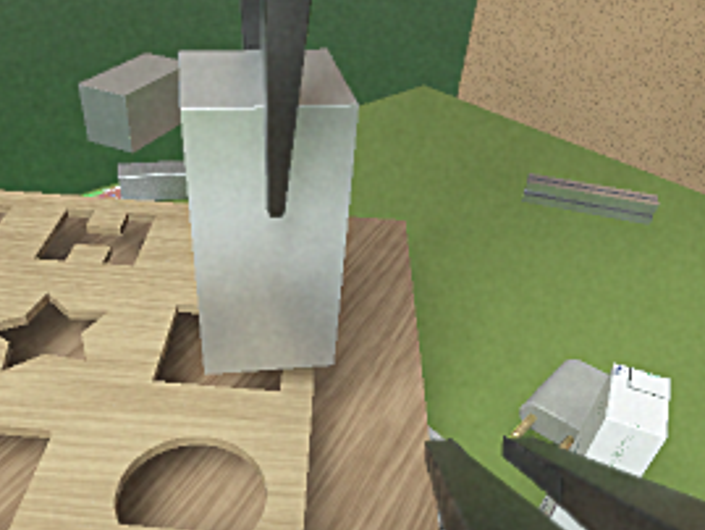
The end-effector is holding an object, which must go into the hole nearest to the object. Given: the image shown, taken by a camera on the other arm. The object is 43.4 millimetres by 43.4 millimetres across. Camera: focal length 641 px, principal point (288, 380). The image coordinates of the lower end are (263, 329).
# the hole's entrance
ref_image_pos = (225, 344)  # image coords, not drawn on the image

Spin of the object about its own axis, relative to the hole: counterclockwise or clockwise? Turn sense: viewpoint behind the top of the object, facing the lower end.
counterclockwise

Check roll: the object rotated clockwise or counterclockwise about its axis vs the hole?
counterclockwise

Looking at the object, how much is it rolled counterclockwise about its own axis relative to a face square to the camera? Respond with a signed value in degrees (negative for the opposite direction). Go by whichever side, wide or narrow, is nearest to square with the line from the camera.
6

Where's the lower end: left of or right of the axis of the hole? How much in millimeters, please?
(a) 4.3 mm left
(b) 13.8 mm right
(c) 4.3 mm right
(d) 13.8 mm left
b

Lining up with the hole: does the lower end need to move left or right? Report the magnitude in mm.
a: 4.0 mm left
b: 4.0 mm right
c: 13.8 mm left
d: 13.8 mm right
c
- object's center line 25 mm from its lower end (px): (262, 270)
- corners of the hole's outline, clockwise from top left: (177, 303), (289, 312), (280, 391), (151, 381)
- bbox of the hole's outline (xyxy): [151, 303, 289, 391]
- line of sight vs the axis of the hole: 49°
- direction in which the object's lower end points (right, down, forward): [-0.02, 0.73, 0.69]
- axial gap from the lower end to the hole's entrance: 8.7 mm
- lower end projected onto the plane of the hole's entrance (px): (262, 347)
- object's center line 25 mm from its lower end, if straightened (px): (263, 270)
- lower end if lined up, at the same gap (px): (224, 326)
